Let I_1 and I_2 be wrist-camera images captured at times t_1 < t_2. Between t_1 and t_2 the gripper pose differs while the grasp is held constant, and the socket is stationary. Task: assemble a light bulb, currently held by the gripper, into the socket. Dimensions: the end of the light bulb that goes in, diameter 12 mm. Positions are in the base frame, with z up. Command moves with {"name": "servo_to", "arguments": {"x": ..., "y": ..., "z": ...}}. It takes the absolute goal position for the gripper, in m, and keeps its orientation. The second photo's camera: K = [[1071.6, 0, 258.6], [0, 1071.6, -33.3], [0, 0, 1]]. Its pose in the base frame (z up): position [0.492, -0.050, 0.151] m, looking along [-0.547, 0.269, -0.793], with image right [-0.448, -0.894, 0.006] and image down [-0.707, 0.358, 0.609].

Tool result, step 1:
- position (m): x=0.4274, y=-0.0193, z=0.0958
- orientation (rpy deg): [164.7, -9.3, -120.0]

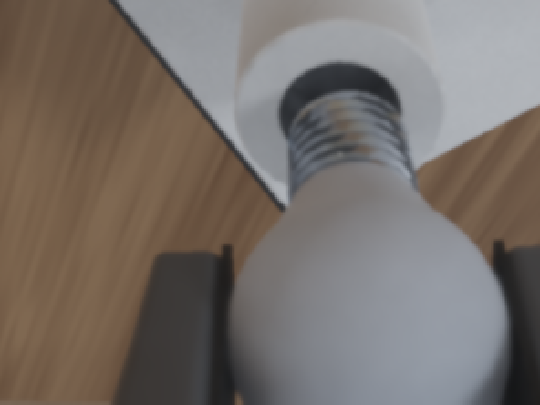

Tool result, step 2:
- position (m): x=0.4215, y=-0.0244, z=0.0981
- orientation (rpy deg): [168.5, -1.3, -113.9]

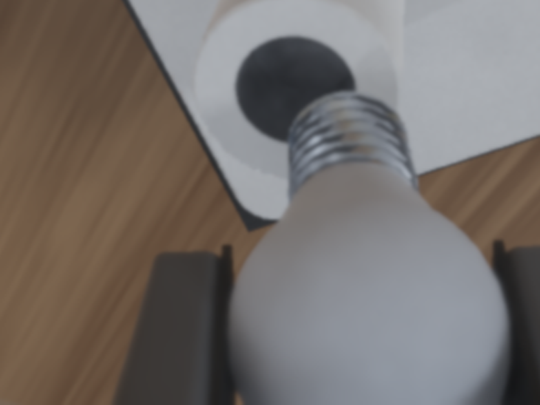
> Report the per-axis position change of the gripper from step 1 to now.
x=-0.0059, y=-0.0051, z=0.0023
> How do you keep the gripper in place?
{"name": "servo_to", "arguments": {"x": 0.4215, "y": -0.0244, "z": 0.0981}}
